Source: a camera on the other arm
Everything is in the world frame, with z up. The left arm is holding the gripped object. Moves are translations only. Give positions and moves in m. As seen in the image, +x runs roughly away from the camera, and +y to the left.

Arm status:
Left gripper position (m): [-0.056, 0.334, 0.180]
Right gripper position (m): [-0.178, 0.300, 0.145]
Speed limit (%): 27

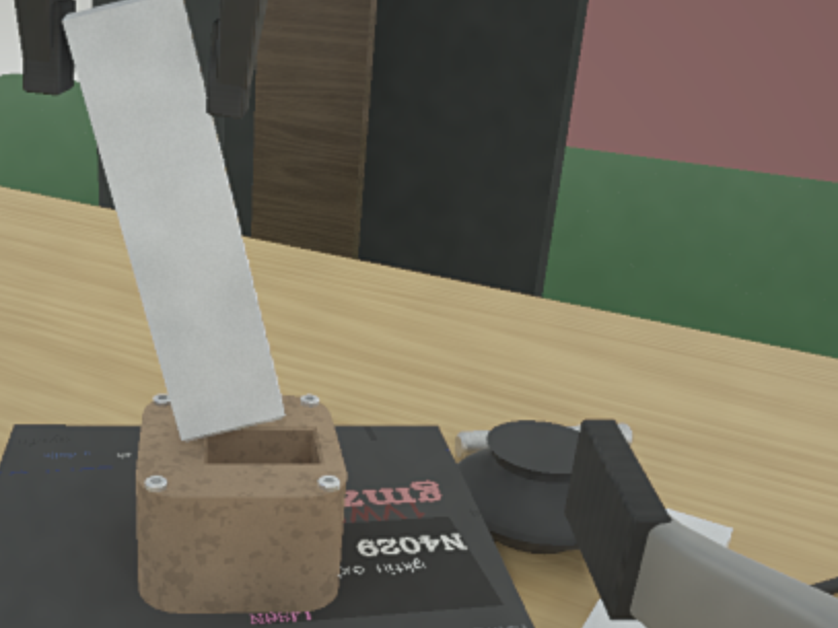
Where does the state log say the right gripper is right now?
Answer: [-0.178, 0.300, 0.145]
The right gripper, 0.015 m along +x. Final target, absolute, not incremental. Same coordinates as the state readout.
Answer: [-0.163, 0.300, 0.145]
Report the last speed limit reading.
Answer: 27%
